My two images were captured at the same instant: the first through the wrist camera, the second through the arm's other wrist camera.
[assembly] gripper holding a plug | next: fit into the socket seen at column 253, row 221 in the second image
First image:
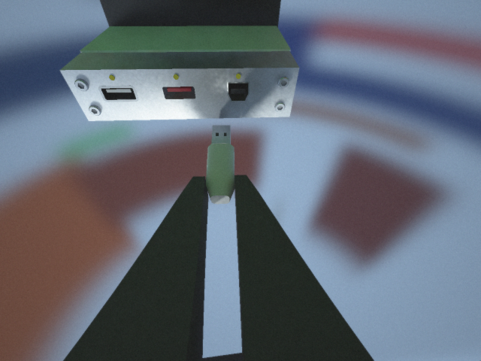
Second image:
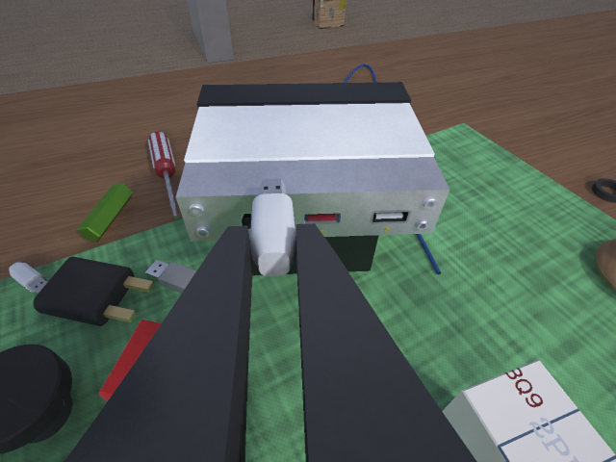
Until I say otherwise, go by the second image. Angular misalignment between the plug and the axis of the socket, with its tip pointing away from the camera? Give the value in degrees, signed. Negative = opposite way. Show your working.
If it were straight, the plug would be seen about 41° from end-on
It's seen about 30° from end-on
Its back end leans 41 - 30 = 11° toward the camera, so its tip points away from the camera
=> 11
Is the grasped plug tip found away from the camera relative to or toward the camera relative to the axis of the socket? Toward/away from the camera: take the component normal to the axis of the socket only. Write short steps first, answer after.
The second image: tip at (272, 188), socket at (253, 221)
The first image: tip at (221, 130), socket at (238, 92)
Let g be the gap along the axis, d the offset away from the second image's camera, and s the offset to the right in the second image
s ≈ 5.9 mm
In the second image it looks -10.4 mm out along the axis: 0.72 g + 0.7 d - 0.02 s = -10.4
In the first image it looks 15.7 mm out along the axis: 0.44 g - 0.88 d - 0.18 s = 15.7
Solving: g = 2.9 mm, d = -17.6 mm
=> toward
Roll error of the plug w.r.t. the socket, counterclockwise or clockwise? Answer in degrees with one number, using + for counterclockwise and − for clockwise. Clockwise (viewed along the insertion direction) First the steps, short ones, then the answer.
Across its tip, its midline runs from (259, 189) to (285, 188)
Matched to the socket, that would run from (259, 189) to (285, 188)
So it's rolled about 0°
=> 0
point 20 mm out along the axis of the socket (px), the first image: (241, 118)
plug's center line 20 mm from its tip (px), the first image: (221, 166)
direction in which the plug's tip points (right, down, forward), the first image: [-0.03, -0.86, 0.52]
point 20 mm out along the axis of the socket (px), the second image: (250, 266)
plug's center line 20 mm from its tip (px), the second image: (273, 226)
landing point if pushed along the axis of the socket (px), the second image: (272, 183)
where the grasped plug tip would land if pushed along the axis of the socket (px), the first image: (221, 127)
